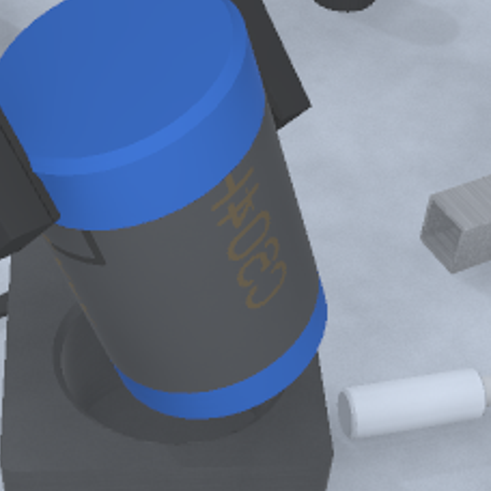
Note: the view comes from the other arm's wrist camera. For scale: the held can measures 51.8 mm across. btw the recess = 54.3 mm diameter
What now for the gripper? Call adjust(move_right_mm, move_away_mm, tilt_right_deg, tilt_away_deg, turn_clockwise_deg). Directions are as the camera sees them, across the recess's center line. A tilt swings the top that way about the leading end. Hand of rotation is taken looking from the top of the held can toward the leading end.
adjust(-11.2, 0.4, 18, 5, 0)
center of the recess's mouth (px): [172, 351]
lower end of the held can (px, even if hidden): [220, 332]
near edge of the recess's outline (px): [167, 438]
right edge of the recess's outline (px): [284, 356]
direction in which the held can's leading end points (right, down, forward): [0.30, 0.51, 0.80]
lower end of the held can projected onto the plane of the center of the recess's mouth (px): [218, 354]
